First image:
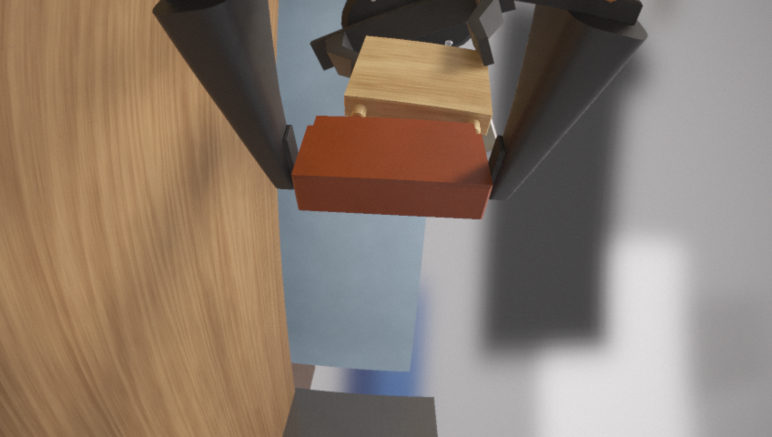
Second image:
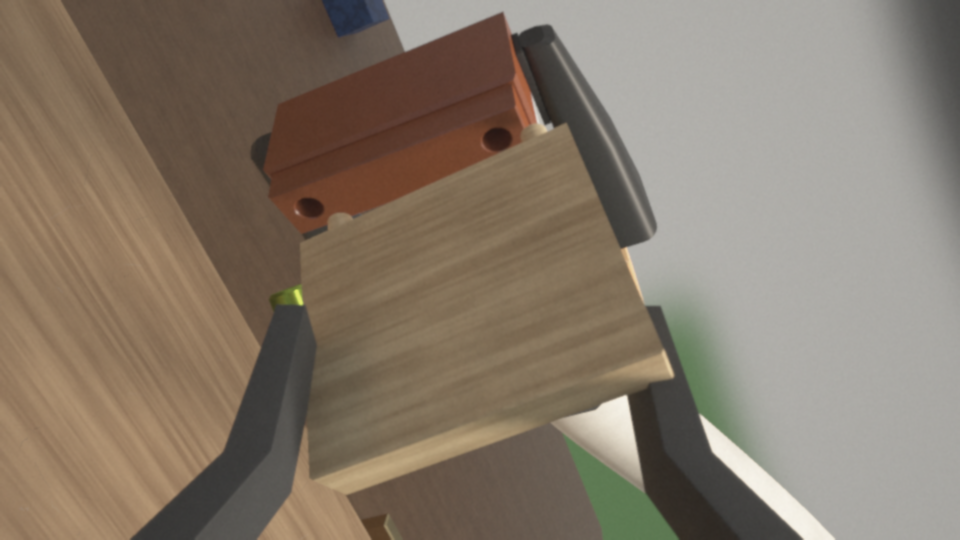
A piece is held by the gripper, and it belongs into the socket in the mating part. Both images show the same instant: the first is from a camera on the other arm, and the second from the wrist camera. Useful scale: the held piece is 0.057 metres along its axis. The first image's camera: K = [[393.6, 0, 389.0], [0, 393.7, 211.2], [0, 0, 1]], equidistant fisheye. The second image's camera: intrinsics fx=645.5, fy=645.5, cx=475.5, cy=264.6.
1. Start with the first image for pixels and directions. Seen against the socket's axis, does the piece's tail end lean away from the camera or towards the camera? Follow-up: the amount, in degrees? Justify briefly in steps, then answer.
Leading end at (415, 126)
50 mm back along its center line: (424, 58)
If it were straight, that would be at (414, 67)
The difference has a component of 8.9 px towards the camera
At about 1.82 px/mm, that's 8.9 / 1.82 = 4.9 mm
Its tail end leans asin(4.9 / 50) = 6° that way, so its leading end points away from the camera
Final answer: 6° towards
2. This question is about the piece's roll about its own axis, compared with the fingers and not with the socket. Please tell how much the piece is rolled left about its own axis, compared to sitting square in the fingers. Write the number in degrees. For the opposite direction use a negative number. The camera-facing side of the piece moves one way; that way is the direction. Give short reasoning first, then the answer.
Across its leading end, its midline runs from (350, 118) to (479, 135)
Square in the fingers, that would run from (356, 137) to (480, 115)
So it's rolled about 23° right
Final answer: -23
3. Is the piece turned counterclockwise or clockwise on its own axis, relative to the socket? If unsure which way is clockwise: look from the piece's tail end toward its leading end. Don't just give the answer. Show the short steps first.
Across its leading end, its midline runs from (350, 118) to (479, 135)
Matched to the socket, that would run from (350, 119) to (480, 134)
So it's rolled about 2° counterclockwise
Final answer: counterclockwise
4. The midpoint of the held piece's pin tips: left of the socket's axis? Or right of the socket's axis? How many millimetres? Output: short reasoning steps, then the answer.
Leading end at (415, 126), socket at (394, 131)
Gap along the axis ≈ 4.5 mm
Pushed straight in, it lands at (415, 133)
Its miss has a component of 21.1 px right
Scale that way ≈ 2.66 px/mm
Offset = 21.1 / 2.66 = 7.9 mm
Final answer: 7.9 mm right
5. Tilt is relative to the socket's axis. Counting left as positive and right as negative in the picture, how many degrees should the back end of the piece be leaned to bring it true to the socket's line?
5°
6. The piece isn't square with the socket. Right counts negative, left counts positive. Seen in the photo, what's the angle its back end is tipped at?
-5°
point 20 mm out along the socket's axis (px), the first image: (395, 103)
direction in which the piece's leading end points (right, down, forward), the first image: [-0.13, 0.80, -0.58]
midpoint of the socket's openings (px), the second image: (399, 175)
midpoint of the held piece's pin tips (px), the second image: (433, 177)
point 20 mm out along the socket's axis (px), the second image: (399, 242)
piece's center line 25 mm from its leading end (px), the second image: (453, 270)
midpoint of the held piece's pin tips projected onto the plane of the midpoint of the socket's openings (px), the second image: (432, 163)
